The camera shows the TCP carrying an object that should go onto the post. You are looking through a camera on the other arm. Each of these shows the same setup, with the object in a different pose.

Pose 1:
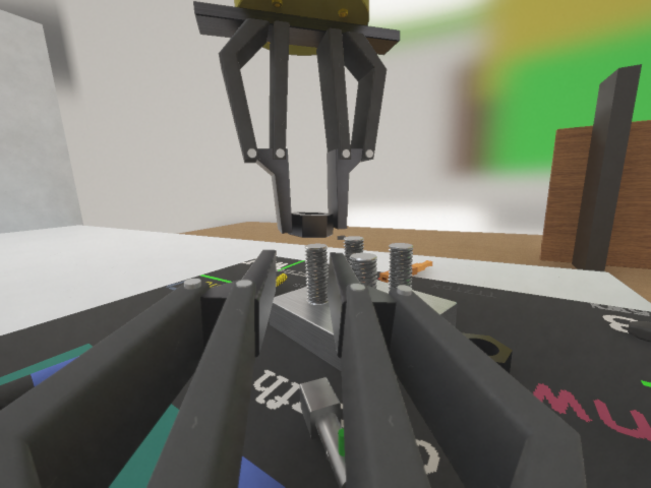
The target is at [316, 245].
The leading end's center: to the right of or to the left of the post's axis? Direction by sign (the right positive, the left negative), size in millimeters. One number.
-3.0

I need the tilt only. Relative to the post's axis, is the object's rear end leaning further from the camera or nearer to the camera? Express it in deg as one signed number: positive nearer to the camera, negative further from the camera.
-1

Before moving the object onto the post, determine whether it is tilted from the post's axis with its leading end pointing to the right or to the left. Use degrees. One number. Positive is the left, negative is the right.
4
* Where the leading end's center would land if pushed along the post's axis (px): [311, 248]

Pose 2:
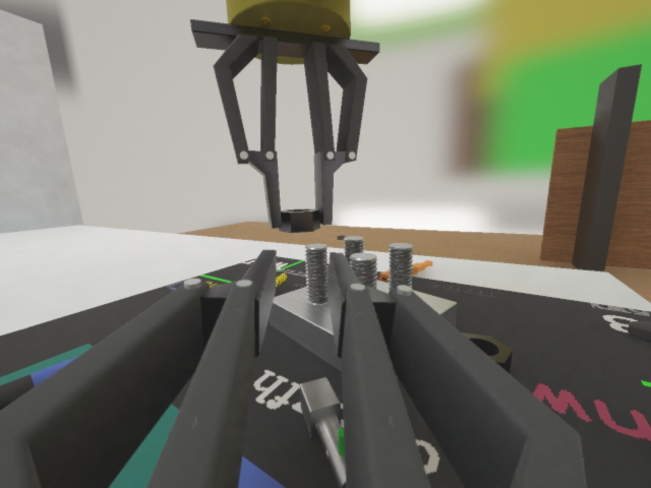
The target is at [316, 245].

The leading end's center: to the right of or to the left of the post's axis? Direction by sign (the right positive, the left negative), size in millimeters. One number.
-10.6

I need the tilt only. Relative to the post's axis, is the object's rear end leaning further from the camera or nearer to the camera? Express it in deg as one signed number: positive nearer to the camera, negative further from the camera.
0

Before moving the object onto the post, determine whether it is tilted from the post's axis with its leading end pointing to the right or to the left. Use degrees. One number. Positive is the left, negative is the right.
0
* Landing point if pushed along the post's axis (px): [300, 243]

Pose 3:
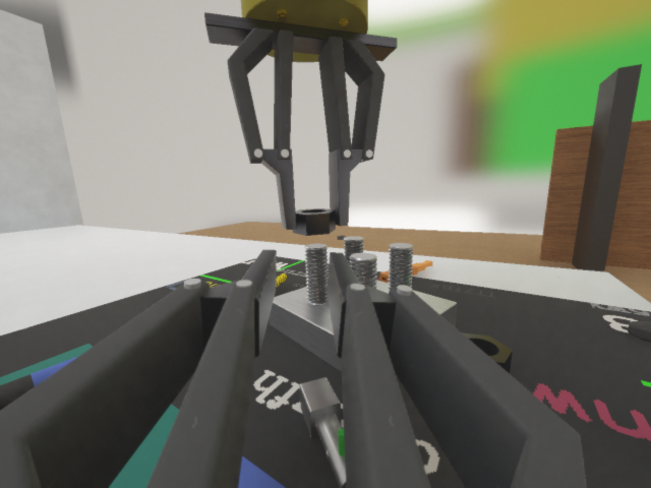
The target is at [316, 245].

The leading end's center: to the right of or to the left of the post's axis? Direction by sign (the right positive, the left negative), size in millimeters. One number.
-0.6

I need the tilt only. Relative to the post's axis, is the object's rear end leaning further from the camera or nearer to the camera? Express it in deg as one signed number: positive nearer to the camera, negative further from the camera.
3

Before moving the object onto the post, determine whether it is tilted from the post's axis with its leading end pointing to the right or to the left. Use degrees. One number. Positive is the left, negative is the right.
-1
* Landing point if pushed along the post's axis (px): [315, 245]
